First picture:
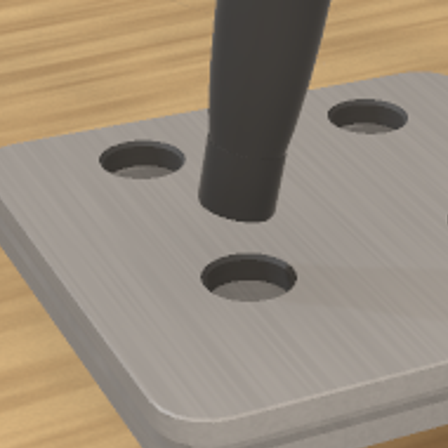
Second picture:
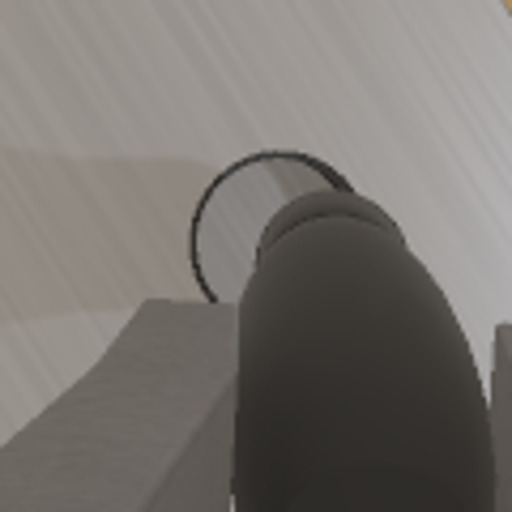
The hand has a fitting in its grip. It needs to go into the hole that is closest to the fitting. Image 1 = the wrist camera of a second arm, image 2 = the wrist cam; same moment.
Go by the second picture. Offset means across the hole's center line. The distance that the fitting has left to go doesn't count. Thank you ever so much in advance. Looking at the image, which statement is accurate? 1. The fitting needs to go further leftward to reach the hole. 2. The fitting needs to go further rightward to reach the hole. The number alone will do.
1
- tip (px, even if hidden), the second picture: [331, 264]
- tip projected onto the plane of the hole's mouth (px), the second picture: [302, 251]
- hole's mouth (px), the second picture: [280, 242]
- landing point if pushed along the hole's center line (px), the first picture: [237, 273]

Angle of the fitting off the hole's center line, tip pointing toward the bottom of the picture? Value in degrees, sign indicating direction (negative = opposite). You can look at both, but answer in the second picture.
-7
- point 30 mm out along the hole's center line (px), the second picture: [358, 279]
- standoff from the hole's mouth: 11.8 mm
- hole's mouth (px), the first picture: [248, 276]
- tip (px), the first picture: [235, 206]
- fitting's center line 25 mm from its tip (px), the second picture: [343, 343]

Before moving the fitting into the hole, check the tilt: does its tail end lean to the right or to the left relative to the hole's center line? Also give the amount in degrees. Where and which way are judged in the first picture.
11° right

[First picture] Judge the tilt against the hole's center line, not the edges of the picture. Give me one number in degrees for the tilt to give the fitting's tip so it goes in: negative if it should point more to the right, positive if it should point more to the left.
-11°

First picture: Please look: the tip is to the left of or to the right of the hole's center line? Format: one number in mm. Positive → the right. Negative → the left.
-1.8
